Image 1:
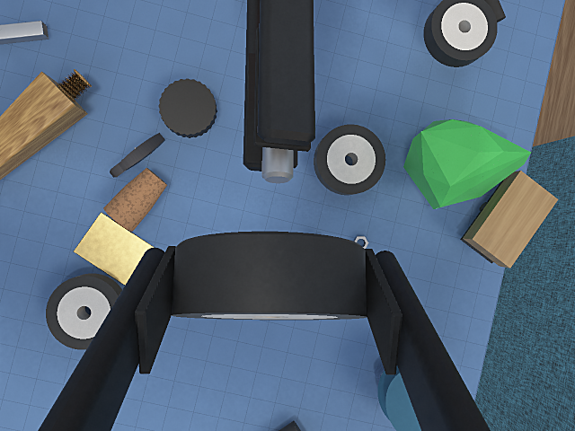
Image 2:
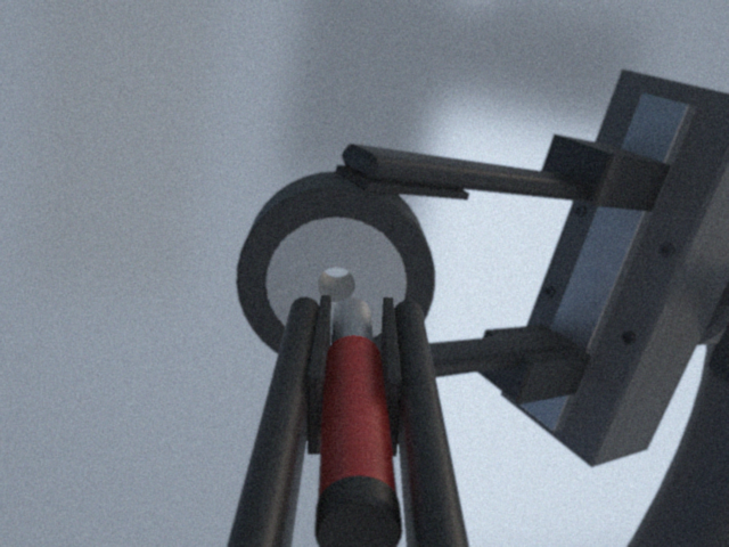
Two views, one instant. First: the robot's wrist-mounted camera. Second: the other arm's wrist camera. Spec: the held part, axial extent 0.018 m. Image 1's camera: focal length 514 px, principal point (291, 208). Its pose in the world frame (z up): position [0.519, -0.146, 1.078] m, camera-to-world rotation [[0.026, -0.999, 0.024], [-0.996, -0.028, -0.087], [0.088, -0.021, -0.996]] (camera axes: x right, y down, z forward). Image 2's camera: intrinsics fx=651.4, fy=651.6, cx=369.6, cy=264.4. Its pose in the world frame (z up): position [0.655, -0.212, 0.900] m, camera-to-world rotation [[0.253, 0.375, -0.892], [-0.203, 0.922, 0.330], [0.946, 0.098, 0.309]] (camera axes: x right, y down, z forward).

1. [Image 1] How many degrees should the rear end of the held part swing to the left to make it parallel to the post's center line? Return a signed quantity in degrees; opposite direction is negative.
0

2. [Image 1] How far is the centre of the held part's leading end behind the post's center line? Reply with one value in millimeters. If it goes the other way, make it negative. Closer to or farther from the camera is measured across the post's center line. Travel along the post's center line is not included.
3.2

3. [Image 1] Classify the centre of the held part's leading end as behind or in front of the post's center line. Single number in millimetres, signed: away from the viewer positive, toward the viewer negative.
3.2

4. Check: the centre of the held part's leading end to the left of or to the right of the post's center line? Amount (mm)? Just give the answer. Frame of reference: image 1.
1.4 mm left

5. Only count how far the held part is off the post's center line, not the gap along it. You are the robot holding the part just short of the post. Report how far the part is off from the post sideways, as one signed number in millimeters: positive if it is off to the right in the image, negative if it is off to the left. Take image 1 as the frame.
-1.4 mm

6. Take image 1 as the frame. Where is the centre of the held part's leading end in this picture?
(271, 249)

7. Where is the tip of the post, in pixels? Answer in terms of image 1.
(277, 179)

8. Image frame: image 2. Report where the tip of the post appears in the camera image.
(351, 313)

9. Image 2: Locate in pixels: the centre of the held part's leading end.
(336, 285)

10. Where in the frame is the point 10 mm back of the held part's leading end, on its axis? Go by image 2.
(336, 270)

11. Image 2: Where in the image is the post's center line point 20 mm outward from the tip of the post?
(350, 279)

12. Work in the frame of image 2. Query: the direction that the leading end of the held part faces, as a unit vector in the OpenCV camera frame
[0.04, 0.34, -0.94]

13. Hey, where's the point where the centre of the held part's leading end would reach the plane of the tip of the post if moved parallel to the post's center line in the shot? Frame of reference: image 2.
(335, 315)

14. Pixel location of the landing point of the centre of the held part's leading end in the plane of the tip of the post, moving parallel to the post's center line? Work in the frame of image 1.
(272, 183)

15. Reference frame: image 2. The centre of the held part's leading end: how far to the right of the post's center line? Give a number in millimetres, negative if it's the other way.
-3.5

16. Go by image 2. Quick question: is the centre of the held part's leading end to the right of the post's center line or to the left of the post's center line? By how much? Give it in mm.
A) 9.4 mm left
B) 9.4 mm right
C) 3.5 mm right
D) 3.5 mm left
D

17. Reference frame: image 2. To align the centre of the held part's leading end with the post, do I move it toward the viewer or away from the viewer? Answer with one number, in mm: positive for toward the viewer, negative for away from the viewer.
0.6
